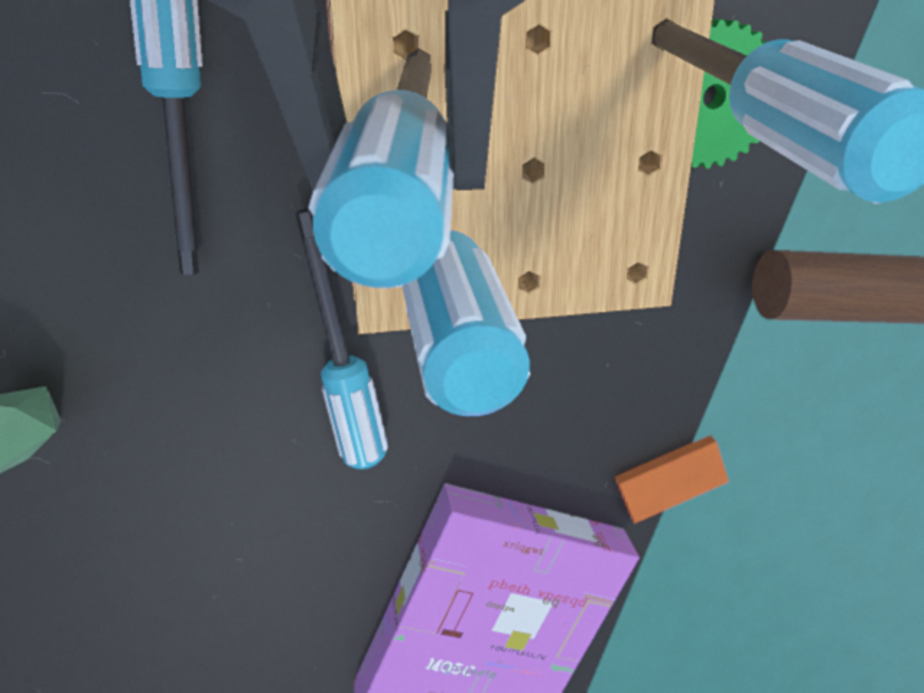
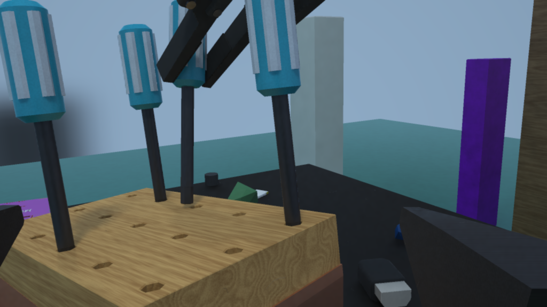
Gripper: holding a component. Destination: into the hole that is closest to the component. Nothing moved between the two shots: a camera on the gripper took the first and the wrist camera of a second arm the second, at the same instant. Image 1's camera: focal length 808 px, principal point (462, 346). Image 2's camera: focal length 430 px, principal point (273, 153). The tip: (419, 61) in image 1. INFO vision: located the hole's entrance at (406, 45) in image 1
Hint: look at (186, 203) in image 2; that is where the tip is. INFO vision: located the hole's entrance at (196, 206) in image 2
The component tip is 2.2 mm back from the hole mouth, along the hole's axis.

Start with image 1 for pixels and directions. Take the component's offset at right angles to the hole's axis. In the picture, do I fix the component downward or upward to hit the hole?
Fix it upward in the picture.
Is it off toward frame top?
No
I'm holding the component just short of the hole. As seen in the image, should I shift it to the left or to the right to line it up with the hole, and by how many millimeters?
To the left, 3.2 mm
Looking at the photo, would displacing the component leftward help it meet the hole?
Yes
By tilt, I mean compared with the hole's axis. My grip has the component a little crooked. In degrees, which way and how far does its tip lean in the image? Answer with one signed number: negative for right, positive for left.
-10°
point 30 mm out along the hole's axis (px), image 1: (419, 70)
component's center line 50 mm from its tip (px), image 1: (407, 113)
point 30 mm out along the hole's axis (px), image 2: (188, 154)
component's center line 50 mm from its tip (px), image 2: (187, 115)
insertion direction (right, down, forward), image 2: [0.11, 0.98, 0.14]
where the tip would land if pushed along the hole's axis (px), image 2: (187, 207)
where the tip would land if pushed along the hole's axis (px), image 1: (418, 60)
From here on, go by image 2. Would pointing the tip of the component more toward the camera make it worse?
Yes
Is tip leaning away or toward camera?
toward
